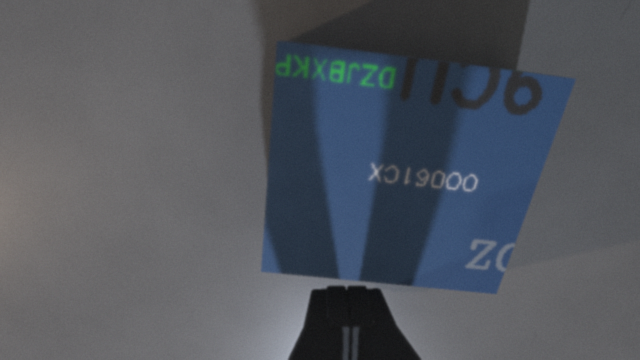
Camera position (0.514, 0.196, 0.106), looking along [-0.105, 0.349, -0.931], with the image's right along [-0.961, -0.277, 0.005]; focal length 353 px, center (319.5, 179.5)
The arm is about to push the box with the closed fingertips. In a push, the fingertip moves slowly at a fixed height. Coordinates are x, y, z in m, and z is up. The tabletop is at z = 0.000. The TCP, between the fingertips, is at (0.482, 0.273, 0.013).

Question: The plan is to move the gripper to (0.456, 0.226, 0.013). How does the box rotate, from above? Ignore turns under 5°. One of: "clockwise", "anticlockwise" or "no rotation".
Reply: anticlockwise
